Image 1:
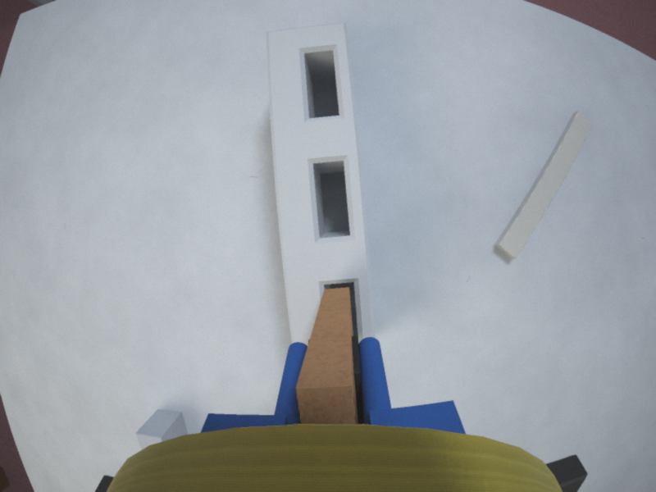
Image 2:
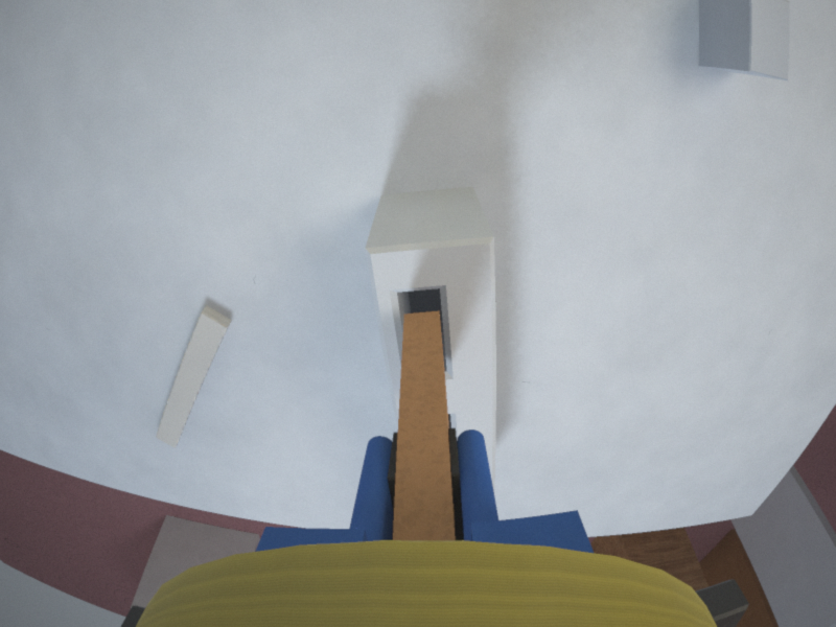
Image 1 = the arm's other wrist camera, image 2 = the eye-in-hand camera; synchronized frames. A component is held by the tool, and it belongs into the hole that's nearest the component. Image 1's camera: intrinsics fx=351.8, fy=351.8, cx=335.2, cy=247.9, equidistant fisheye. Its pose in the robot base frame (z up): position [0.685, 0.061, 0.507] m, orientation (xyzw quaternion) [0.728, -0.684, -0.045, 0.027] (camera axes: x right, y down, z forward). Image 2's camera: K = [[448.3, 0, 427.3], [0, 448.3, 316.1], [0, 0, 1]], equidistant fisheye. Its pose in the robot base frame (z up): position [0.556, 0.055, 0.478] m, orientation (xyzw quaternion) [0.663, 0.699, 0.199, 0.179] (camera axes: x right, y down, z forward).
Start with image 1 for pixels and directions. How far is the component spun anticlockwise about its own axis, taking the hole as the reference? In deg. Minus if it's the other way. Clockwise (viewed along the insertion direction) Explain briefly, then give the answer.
Across its leading end, its midline runs from [327, 323] to [352, 321]
Matched to the hole, that would run from [327, 323] to [352, 321]
So it's rolled about 0°
Answer: 0
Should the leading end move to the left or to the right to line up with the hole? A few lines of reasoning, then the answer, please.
Leading end at [339, 322], hole at [342, 320]
Gap along the axis ≈ 7.0 mm
Pushed straight in, it lands at [340, 317]
Its miss has a component of 2.1 px to the left
Scale that way ≈ 2.25 px/mm
Offset = 2.1 / 2.25 = 0.9 mm
Answer: Right
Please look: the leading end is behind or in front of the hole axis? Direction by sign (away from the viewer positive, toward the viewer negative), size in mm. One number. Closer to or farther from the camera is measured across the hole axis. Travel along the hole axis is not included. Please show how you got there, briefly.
Image 1: leading end at [339, 322], hole at [342, 320]
Image 2: leading end at [426, 353], hole at [423, 337]
Let g be the gap along the axis, d the offset away from image 1's camera, and s the offset to the right in image 1
s ≈ -0.9 mm
In image 1 it looks 1.0 mm out along the axis: 0.3 g + 0.95 d + 0.01 s = 1.0
In image 2 it looks 4.8 mm out along the axis: 0.56 g - 0.83 d - 0.03 s = 4.8
Solving: g = 6.9 mm, d = -1.1 mm
Answer: -1.1
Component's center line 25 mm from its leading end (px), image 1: [338, 343]
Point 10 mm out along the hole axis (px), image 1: [341, 327]
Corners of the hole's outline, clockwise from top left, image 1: [323, 285], [354, 282], [359, 352], [330, 354]
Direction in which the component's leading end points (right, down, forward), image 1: [0.03, -0.10, 0.99]
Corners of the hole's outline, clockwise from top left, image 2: [396, 295], [440, 291], [447, 375], [408, 378]
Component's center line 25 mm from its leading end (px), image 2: [427, 407]
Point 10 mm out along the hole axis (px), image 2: [423, 355]
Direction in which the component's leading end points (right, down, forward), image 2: [-0.01, -0.52, 0.86]
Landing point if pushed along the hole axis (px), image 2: [426, 340]
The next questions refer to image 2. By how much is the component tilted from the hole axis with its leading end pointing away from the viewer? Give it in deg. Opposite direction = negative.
0
